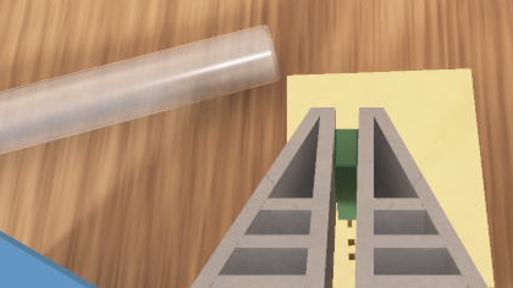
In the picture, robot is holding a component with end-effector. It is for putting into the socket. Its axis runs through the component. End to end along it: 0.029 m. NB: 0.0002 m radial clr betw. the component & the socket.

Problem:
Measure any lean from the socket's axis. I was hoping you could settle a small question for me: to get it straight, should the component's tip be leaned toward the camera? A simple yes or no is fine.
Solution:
No

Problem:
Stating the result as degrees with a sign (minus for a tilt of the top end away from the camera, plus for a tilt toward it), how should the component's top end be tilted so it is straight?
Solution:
+2.8°

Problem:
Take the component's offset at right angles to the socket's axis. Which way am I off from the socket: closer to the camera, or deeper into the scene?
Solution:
Deeper into the scene.

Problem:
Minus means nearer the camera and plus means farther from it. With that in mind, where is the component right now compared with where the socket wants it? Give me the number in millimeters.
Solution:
+2.6 mm
